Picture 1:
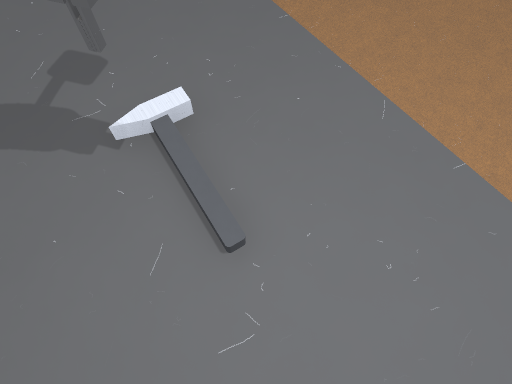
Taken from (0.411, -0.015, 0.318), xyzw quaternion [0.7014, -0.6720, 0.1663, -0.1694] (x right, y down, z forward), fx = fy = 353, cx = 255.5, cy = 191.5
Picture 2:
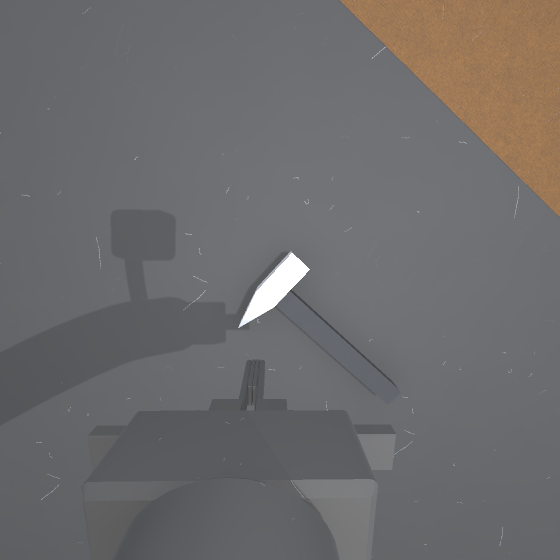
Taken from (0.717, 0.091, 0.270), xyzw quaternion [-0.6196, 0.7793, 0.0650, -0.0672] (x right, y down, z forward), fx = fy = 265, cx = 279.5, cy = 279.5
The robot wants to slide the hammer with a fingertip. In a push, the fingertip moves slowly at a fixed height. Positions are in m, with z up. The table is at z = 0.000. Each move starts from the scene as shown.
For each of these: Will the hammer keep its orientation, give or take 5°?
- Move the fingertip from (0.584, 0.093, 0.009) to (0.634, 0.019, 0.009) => No
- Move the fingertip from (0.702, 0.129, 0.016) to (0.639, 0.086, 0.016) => Yes
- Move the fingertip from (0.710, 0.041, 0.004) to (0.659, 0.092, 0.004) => Yes
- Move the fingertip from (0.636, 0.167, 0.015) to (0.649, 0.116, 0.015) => No
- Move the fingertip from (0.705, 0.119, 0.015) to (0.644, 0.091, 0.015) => Yes
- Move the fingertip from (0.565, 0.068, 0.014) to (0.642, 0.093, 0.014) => No
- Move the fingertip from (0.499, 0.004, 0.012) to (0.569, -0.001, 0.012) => No
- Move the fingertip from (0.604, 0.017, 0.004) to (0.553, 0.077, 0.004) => No
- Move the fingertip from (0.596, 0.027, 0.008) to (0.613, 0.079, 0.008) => No
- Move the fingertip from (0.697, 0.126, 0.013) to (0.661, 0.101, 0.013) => Yes
